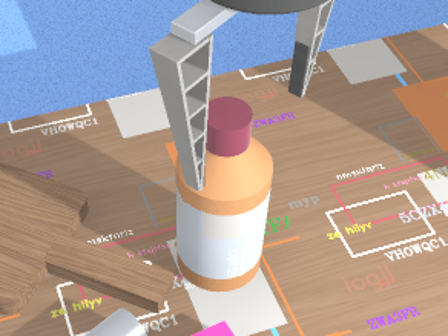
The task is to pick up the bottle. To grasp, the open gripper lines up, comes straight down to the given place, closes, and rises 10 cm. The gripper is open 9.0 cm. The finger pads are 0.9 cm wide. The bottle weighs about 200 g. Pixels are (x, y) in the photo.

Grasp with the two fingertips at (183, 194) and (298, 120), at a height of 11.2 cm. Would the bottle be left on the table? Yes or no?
Yes
